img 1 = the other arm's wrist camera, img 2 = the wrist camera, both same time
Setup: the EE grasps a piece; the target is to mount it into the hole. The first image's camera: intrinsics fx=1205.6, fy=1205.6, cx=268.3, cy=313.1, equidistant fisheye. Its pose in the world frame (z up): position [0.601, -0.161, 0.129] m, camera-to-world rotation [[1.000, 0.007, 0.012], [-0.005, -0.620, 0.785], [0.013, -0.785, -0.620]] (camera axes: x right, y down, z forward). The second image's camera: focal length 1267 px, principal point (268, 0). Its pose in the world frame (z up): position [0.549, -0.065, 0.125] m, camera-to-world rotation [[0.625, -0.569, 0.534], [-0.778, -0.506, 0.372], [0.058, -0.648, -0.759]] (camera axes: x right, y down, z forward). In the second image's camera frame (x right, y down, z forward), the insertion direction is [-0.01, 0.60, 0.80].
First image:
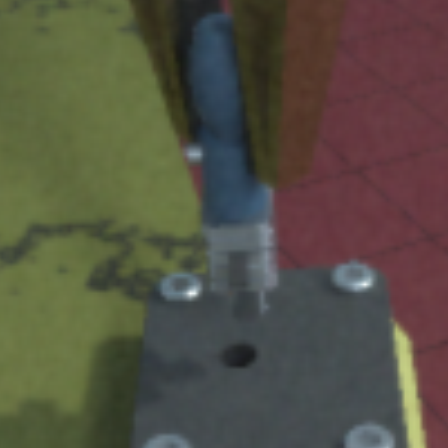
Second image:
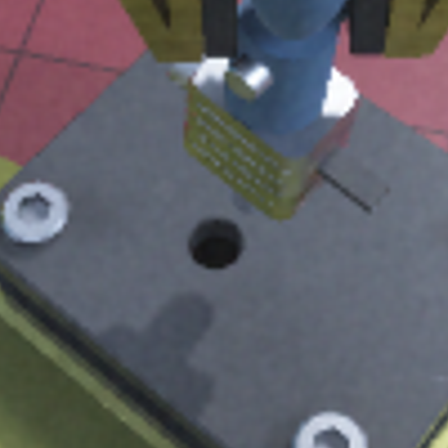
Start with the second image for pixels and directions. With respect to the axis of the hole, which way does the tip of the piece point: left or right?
Left

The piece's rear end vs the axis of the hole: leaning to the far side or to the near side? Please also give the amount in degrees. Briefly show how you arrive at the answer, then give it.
If it were straight, the piece would be seen about 28° from end-on
It's seen about 24° from end-on
Its rear end leans 28 - 24 = 4° to the near side, so its tip points to the far side
=> 4° to the near side
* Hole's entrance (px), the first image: (237, 354)
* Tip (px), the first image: (248, 309)
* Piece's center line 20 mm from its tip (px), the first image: (236, 198)
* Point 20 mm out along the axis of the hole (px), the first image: (225, 243)
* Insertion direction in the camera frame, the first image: [0.07, 0.78, 0.62]
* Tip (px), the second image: (253, 191)
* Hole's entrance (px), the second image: (215, 243)
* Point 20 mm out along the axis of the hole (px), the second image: (208, 139)
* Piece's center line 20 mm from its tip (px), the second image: (275, 87)
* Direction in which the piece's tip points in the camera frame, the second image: [-0.10, 0.54, 0.84]
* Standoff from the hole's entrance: 10.6 mm
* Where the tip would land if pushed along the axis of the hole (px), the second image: (254, 243)
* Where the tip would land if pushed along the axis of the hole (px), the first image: (254, 367)

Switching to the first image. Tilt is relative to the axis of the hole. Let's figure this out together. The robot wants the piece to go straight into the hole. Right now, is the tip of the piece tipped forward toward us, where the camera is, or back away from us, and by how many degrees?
Back away from us, 7 degrees.

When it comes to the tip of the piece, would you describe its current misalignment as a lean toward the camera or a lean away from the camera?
Away

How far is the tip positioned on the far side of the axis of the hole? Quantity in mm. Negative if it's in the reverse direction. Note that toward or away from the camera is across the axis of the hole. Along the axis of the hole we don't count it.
-3.2

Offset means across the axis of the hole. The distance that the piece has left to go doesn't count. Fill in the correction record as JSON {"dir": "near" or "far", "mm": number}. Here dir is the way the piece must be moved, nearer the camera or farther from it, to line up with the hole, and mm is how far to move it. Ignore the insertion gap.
{"dir": "far", "mm": 3.2}
